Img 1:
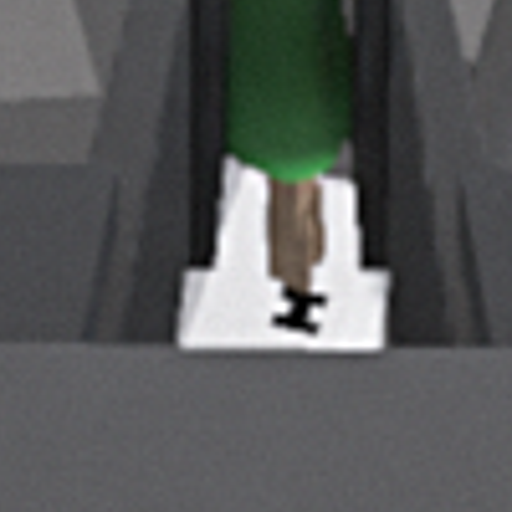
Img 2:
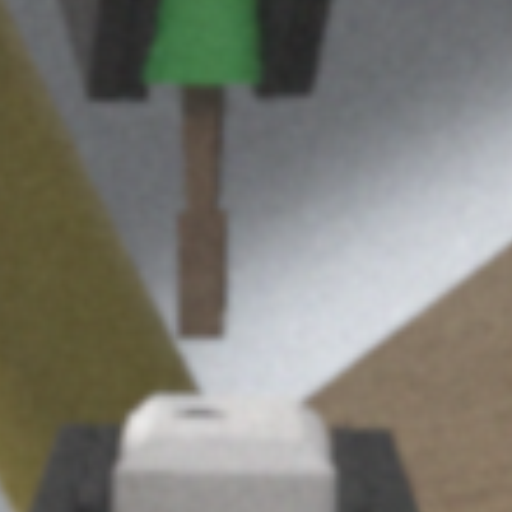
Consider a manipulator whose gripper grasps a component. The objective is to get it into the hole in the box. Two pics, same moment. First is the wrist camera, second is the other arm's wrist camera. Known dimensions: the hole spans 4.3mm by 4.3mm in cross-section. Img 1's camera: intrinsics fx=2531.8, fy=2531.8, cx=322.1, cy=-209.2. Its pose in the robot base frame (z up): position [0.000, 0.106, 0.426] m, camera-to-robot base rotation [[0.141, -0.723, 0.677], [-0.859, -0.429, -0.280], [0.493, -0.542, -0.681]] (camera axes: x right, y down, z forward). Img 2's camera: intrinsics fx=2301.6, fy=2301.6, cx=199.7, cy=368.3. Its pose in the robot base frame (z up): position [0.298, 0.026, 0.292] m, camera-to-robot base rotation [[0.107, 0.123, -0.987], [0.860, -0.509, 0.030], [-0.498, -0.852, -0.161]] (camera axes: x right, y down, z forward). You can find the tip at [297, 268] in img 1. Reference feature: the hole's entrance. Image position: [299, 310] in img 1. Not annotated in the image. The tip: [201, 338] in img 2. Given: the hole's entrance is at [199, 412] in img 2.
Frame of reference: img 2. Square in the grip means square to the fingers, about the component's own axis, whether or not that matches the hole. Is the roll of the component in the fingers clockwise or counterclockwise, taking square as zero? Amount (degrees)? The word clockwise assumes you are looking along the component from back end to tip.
Unclear from this view: probably between 46.0 degrees clockwise and 16.0 degrees clockwise. A closer look or another angle would help.
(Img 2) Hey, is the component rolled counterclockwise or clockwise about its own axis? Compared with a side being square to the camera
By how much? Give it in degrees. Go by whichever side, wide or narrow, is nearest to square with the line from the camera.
Unclear from this view: somewhere between 30.0 degrees clockwise and 18.0 degrees counterclockwise. I'd look again from closer, or from another side.
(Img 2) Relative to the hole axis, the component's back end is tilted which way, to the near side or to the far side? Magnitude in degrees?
0.0 degrees
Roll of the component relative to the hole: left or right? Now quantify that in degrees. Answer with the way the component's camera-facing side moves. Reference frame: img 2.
Unclear from this view: probably between 26.0 degrees left and 4.0 degrees right. A closer look or another angle would help.
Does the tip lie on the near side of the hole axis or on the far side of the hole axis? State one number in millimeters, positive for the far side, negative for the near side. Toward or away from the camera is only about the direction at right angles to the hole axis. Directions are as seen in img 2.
-0.1
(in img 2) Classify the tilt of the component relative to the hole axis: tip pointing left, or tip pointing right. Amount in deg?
Right, 0.1 degrees
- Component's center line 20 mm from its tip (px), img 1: [291, 123]
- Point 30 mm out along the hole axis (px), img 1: [291, 95]
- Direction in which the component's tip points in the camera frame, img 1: [0.01, 0.68, 0.73]
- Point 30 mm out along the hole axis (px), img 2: [203, 47]
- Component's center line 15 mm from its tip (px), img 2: [202, 155]
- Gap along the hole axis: 6.2 mm
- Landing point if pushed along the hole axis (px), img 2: [200, 412]
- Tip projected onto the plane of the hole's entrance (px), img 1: [298, 309]
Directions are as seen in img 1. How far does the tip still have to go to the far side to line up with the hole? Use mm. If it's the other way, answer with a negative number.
-0.1
